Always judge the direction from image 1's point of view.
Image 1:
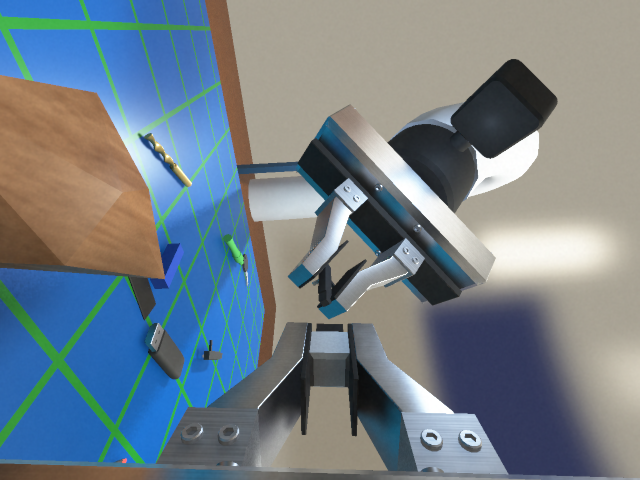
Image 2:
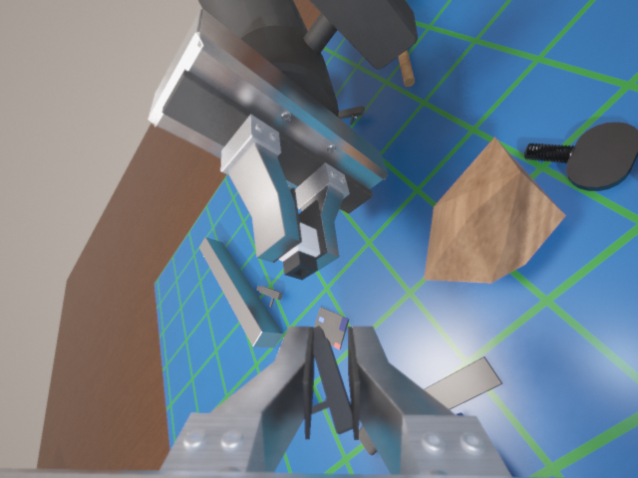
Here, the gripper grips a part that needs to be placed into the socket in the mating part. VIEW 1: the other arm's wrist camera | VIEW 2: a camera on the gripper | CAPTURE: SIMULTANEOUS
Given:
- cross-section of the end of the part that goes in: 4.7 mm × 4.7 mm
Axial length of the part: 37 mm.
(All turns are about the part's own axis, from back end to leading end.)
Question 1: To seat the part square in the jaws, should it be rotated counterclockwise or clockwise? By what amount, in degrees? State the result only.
15.7° counterclockwise
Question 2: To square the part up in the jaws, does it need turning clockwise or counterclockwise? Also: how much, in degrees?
15.7° counterclockwise
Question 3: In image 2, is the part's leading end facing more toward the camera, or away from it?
away
